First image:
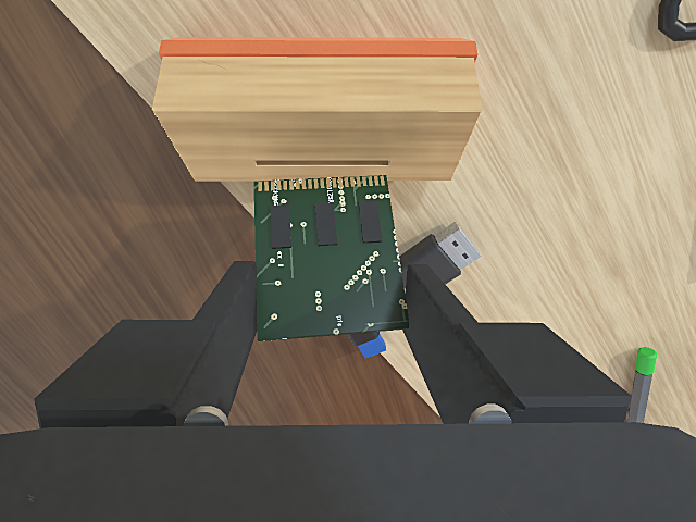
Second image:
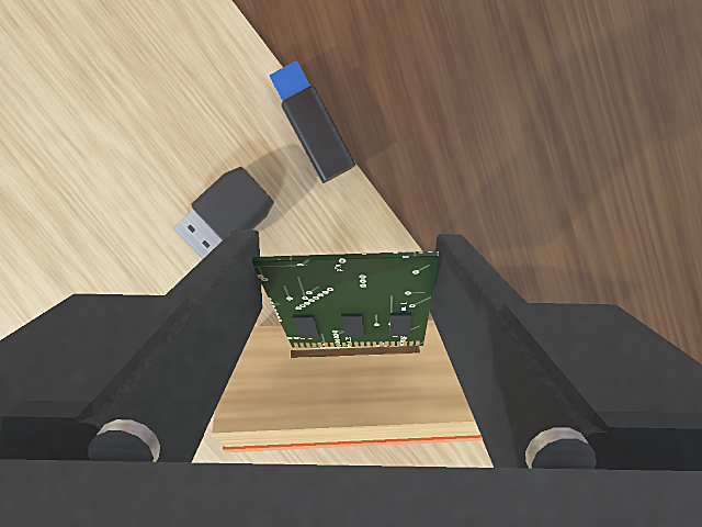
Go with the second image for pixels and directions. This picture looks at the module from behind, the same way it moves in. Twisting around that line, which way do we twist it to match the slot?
Counterclockwise.
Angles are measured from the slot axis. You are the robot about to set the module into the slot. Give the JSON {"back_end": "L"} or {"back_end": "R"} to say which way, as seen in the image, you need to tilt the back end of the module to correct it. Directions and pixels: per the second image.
{"back_end": "R"}
